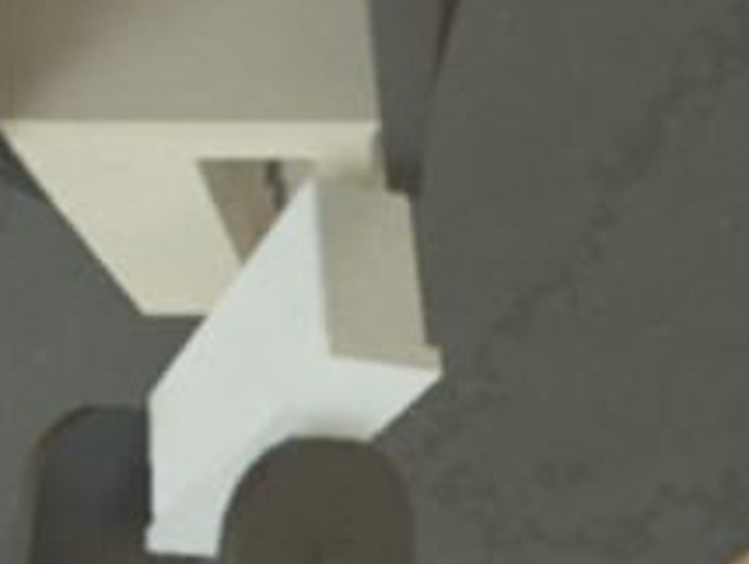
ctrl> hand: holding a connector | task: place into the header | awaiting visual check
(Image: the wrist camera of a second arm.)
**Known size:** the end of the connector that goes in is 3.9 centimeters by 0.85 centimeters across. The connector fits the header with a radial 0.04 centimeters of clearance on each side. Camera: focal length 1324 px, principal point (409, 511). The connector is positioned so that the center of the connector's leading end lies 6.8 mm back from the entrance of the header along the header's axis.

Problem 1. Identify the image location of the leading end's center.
(264, 307)
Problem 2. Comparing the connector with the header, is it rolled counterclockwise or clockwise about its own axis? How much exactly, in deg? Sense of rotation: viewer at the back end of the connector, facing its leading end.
Clockwise, 29 degrees
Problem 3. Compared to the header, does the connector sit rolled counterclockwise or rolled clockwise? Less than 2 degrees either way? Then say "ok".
Clockwise
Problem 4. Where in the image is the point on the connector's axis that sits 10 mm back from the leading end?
(271, 411)
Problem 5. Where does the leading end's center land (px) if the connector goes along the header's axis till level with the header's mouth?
(265, 231)
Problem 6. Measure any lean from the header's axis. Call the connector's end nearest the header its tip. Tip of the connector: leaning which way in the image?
Left
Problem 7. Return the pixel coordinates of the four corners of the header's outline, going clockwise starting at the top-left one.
(192, 157), (316, 157), (342, 295), (253, 295)
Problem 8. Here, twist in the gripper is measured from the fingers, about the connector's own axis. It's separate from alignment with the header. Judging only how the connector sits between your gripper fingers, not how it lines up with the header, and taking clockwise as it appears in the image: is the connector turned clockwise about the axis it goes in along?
No
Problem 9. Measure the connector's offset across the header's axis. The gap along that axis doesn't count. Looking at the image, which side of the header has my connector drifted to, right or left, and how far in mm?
Left, 1.3 mm
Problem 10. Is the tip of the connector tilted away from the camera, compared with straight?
Yes
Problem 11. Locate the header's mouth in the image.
(279, 237)
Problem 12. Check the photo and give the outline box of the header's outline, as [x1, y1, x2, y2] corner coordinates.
[192, 157, 342, 295]
